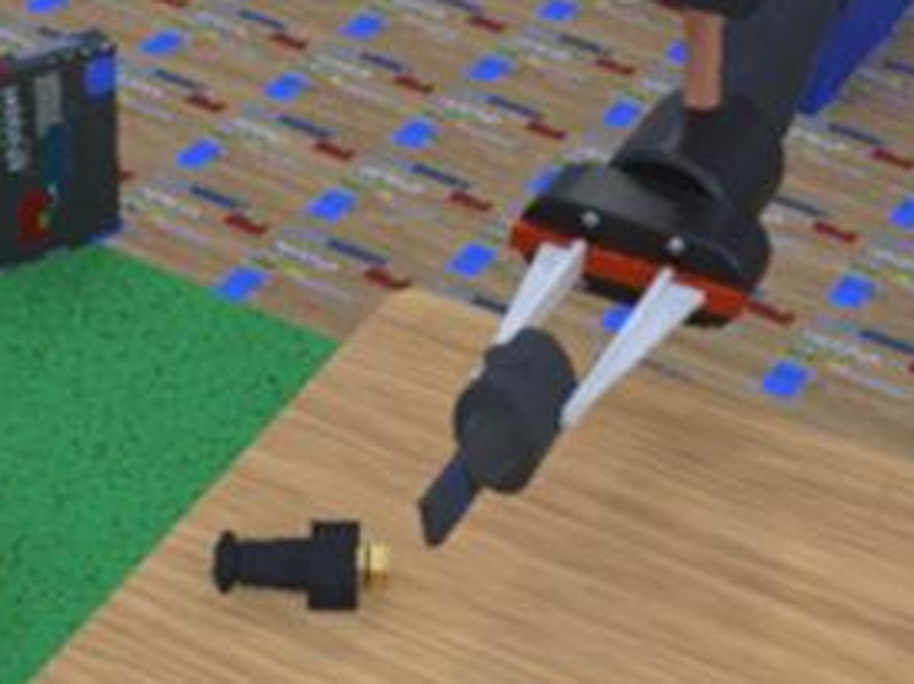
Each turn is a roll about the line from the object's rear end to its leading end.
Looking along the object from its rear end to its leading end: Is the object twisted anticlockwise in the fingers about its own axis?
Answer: No
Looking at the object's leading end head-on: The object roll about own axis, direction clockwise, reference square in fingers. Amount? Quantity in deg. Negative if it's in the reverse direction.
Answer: -16
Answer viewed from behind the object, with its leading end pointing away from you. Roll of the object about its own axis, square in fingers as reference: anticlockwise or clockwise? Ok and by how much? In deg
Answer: Clockwise, 16°
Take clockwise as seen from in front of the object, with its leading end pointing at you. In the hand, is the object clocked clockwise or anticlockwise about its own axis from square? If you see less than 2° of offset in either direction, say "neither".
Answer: Anticlockwise
